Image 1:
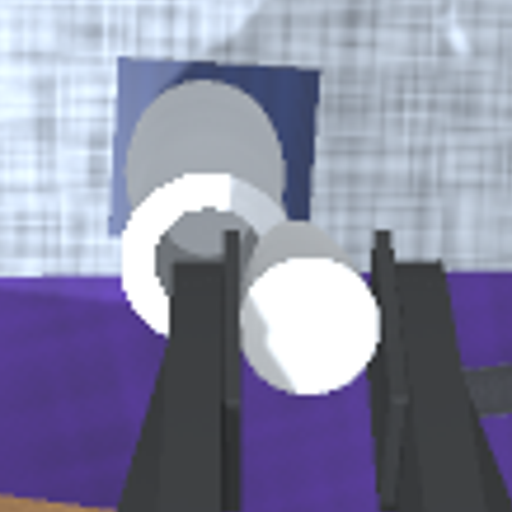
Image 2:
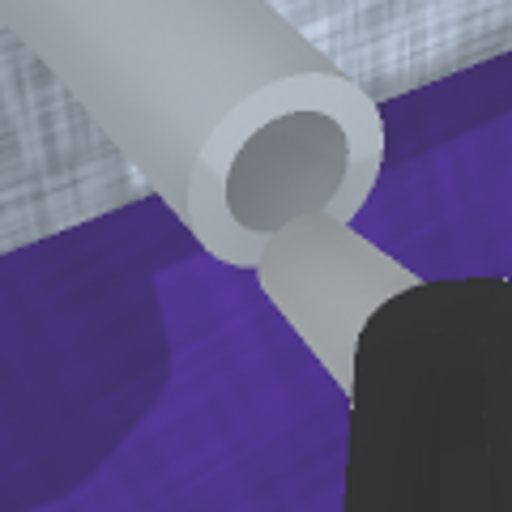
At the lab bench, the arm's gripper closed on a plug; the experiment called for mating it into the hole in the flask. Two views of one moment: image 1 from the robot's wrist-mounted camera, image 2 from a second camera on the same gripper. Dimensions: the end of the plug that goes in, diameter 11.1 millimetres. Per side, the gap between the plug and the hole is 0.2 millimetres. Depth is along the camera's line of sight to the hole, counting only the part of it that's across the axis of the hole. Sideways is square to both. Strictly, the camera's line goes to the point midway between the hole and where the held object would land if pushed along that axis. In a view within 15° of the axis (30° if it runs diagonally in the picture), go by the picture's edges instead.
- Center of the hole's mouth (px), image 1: [209, 261]
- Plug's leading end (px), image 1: [295, 261]
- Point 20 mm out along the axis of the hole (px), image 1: [211, 307]
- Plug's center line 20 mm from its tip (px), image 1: [303, 300]
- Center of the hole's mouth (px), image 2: [288, 173]
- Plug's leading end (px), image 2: [302, 256]
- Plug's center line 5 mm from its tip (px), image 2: [333, 286]
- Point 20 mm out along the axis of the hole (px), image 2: [418, 307]
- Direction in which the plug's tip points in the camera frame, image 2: [-0.55, -0.51, 0.66]
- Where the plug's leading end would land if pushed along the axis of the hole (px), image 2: [300, 254]
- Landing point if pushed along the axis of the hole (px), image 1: [294, 261]
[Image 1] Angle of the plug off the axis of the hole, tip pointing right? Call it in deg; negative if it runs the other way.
2
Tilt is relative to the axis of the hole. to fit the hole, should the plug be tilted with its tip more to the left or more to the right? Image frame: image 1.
left
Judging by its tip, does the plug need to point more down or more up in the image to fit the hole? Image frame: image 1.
up
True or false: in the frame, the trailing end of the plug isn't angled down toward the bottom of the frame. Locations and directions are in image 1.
True
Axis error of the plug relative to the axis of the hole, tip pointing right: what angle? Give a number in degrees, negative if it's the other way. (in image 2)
-2
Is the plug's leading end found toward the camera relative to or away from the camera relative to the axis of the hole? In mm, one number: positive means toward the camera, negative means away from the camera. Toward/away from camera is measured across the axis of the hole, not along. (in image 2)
-8
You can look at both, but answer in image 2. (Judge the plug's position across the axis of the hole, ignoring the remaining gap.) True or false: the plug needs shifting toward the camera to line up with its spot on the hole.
True
